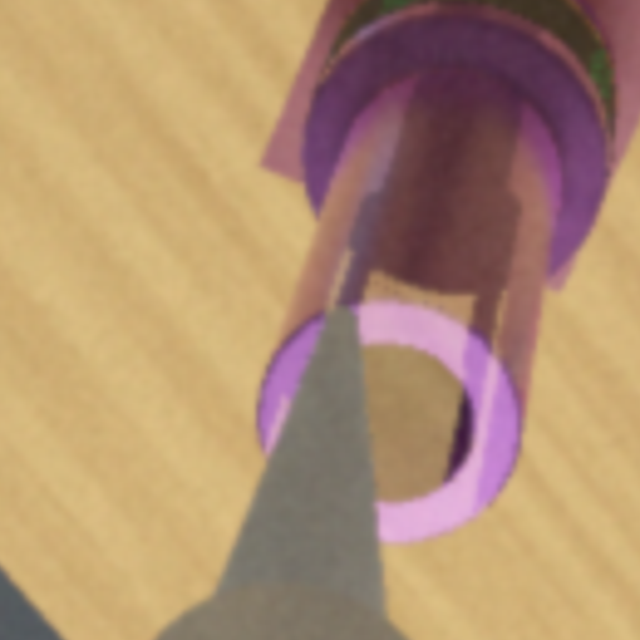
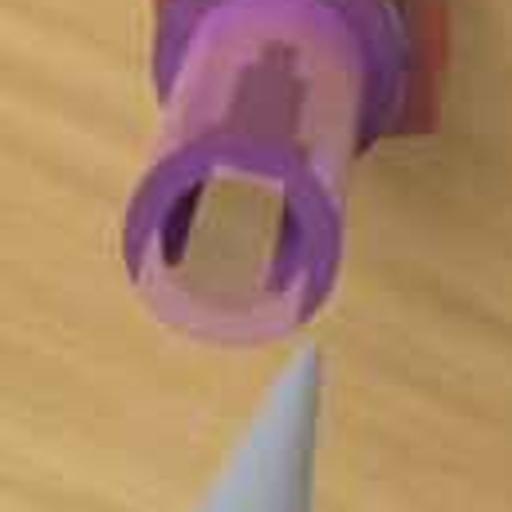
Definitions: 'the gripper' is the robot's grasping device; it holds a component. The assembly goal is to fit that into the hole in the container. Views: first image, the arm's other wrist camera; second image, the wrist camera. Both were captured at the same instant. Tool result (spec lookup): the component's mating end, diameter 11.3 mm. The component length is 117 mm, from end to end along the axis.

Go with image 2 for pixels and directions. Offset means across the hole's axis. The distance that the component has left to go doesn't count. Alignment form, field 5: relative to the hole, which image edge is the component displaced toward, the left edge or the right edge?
Right edge

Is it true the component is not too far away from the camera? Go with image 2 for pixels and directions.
No

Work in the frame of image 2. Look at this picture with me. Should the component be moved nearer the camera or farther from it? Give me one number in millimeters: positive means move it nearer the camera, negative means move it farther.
+6 mm

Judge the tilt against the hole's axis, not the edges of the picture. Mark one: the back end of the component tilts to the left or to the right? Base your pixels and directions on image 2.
left

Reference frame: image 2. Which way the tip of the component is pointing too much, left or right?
It points too much to the right.
